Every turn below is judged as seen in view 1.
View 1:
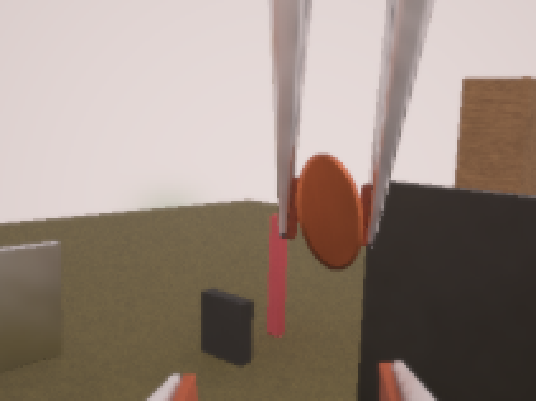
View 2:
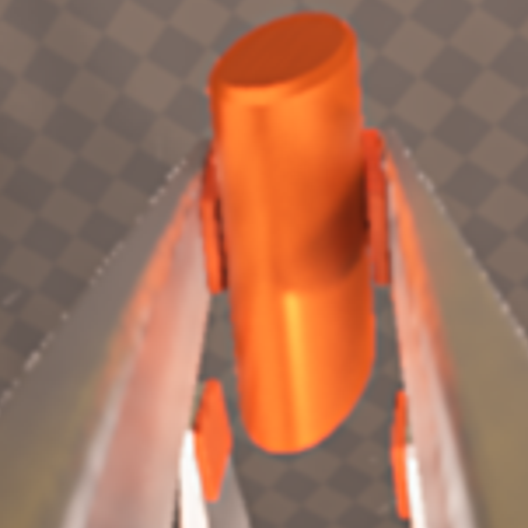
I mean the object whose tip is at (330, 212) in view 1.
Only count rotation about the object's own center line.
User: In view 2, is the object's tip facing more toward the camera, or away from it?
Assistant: away
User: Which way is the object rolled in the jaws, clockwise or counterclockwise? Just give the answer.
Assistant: counterclockwise
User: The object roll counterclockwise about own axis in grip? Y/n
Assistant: yes
